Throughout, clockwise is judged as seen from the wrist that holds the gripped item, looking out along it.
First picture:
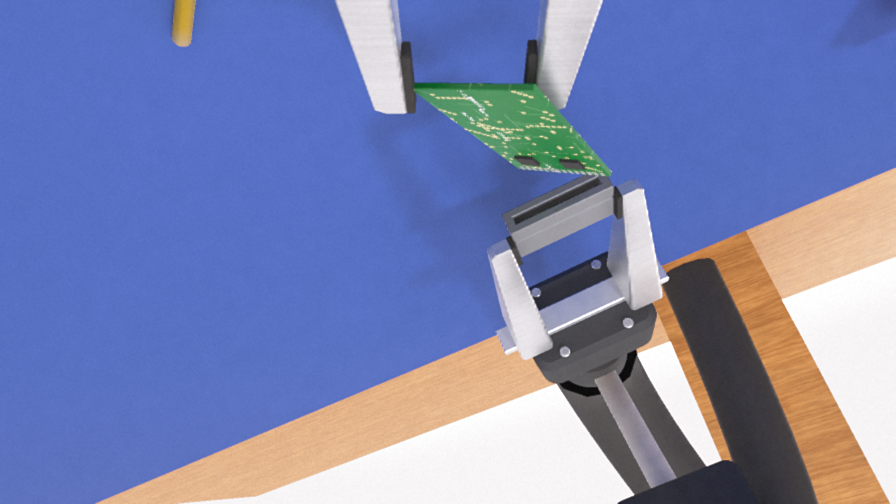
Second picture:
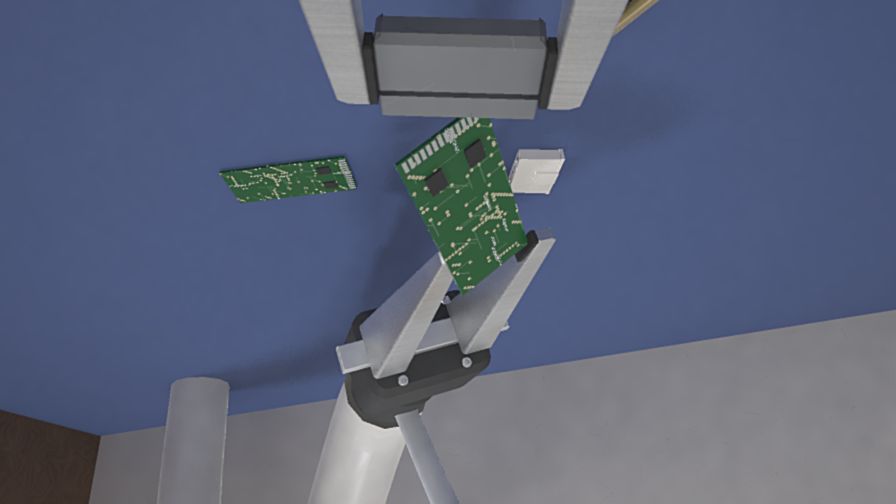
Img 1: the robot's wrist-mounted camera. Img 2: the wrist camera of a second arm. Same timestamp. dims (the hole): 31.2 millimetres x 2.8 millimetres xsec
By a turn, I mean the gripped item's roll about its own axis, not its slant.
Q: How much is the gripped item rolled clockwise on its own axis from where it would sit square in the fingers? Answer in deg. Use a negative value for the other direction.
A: 12
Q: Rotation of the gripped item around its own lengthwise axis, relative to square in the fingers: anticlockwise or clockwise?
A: Clockwise
